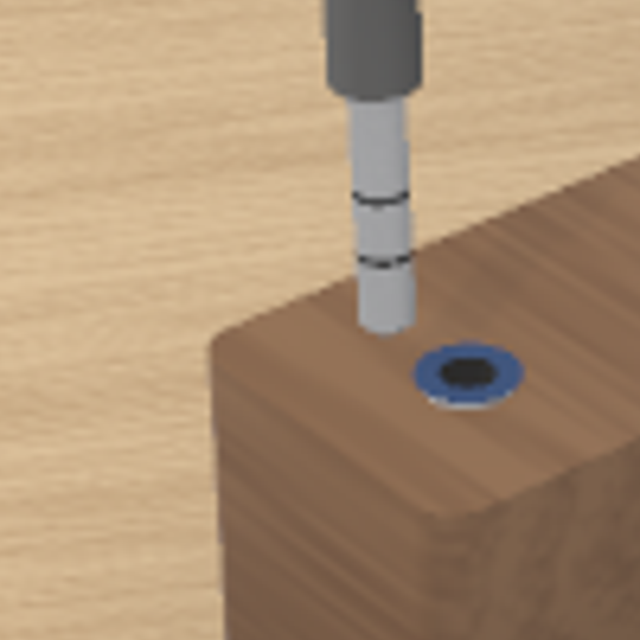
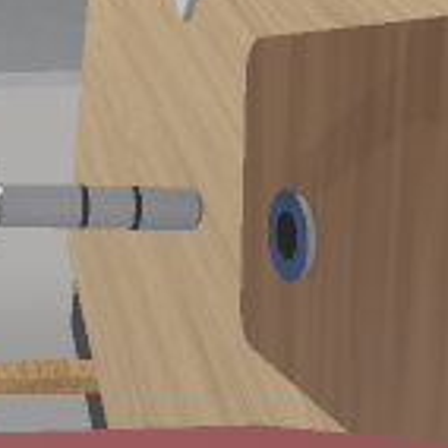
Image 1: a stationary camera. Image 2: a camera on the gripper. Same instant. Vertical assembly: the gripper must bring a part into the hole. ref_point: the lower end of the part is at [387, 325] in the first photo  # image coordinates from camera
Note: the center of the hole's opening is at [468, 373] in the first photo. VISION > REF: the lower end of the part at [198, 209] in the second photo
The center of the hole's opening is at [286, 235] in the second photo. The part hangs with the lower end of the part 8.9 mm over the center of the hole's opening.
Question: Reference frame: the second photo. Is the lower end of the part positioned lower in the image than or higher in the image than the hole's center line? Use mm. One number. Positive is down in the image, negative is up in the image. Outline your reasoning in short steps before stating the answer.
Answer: Tip at [198, 209], hole at [286, 235]
Gap along the axis ≈ 8.9 mm
Pushed straight in, it lands at [260, 207]
Its miss has a component of 28.4 px up in the image
Scale that way ≈ 7.13 px/mm
Offset = 28.4 / 7.13 = 4.0 mm
Answer: -4.0
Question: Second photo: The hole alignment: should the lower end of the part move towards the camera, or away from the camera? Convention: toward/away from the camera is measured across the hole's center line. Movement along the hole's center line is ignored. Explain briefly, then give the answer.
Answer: The second photo: tip at [198, 209], hole at [286, 235]
The first photo: tip at [387, 325], hole at [468, 373]
Let g be the gap along the axis, d the offset away from the second photo's camera, and s the offset downward in the second photo
s ≈ -4.0 mm
In the second photo it looks 11.6 mm out along the axis: 0.92 g + 0.38 d + 0.01 s = 11.6
In the first photo it looks 5.5 mm out along the axis: 0.84 g - 0.4 d - 0.36 s = 5.5
Solving: g = 9.0 mm, d = 8.8 mm
Answer: Towards
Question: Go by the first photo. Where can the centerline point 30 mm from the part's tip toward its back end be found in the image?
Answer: [375, 80]
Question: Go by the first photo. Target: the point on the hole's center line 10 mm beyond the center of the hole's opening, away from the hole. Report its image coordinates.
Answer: [466, 297]
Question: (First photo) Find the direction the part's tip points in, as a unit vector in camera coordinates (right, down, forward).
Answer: [0.05, 0.83, 0.55]
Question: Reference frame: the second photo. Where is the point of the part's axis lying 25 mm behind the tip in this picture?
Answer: [27, 205]
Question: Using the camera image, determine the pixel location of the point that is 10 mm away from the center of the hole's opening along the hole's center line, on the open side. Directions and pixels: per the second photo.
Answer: [211, 237]
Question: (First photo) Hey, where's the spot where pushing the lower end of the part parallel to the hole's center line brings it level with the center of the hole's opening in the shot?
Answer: [390, 393]
